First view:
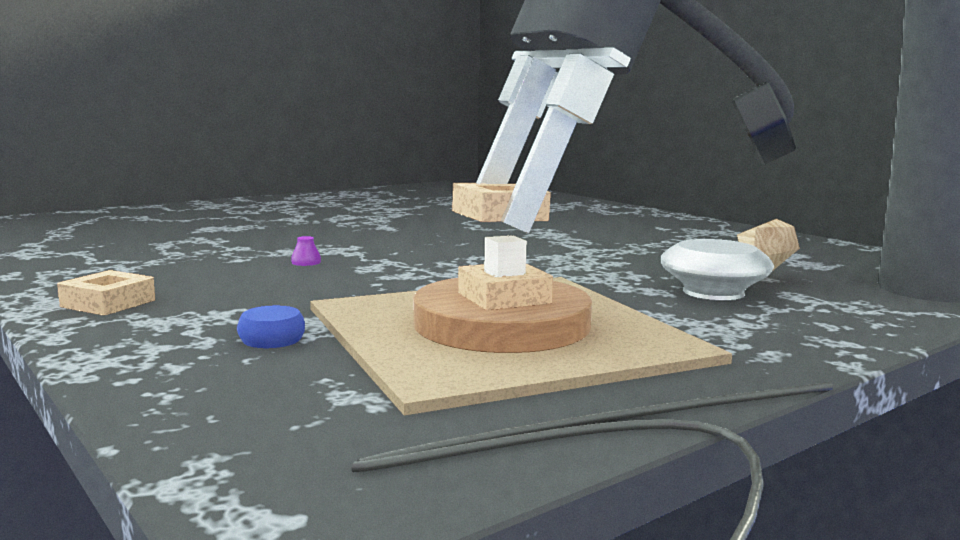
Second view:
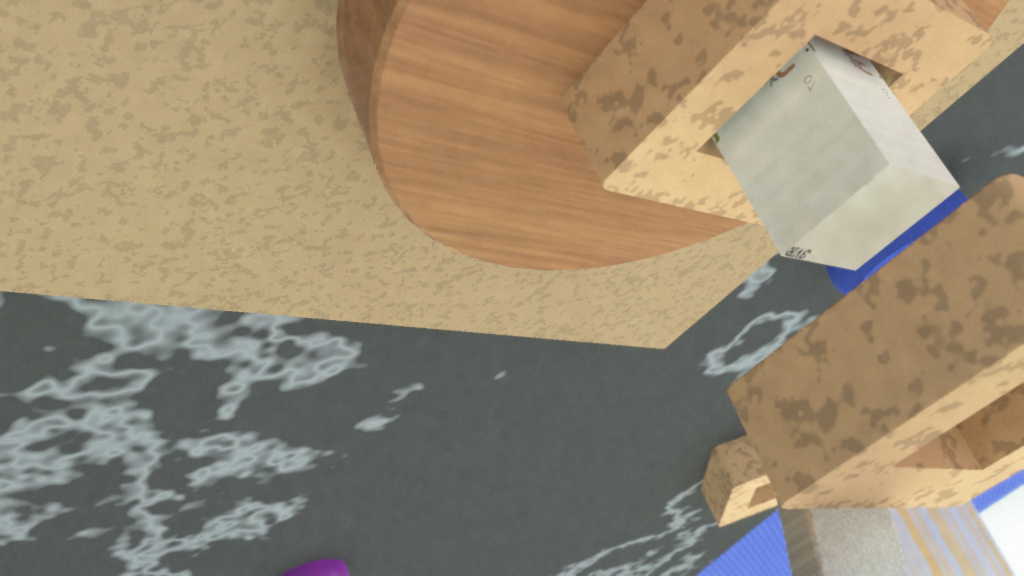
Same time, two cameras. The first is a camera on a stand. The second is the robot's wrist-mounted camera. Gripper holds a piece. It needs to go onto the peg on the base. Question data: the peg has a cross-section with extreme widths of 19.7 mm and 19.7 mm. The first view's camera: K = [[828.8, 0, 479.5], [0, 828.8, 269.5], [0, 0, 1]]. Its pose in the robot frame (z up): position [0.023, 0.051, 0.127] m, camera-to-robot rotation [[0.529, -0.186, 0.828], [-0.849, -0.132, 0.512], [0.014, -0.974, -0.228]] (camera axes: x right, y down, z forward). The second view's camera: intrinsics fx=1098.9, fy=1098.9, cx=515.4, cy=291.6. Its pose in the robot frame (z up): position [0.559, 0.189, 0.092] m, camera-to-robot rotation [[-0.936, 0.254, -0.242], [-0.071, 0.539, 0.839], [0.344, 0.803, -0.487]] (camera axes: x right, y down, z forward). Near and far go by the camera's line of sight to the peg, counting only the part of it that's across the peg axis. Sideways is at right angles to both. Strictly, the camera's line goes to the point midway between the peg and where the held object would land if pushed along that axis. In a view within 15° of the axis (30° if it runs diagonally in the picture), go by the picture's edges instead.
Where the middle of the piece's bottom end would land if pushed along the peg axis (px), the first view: [499, 239]
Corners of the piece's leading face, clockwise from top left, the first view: [451, 210], [515, 210], [550, 220], [481, 221]
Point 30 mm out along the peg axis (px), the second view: [989, 402]
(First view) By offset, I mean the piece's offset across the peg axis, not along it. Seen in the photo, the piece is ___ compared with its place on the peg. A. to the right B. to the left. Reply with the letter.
B
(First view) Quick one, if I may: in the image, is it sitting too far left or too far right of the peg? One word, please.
left
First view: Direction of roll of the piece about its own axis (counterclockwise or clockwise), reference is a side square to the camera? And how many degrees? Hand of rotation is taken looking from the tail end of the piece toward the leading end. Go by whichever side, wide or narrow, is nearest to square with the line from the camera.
26.6 degrees counterclockwise
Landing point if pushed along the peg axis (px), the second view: [887, 225]
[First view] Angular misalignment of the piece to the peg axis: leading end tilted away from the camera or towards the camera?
Towards
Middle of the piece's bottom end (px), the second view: [944, 311]
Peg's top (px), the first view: [505, 239]
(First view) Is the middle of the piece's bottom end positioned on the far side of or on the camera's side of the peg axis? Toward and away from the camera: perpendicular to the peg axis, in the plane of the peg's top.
Camera's side
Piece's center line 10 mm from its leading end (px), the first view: [500, 199]
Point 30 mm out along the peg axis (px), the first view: [506, 192]
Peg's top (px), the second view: [871, 221]
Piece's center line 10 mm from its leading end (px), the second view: [982, 373]
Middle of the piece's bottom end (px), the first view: [499, 215]
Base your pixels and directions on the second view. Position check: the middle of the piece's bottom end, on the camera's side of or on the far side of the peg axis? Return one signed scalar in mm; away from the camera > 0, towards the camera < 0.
+4
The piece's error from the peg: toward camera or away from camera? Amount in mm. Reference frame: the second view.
Away from camera, 4 mm.
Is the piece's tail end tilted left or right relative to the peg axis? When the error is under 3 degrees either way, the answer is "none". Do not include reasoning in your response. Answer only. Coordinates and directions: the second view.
none
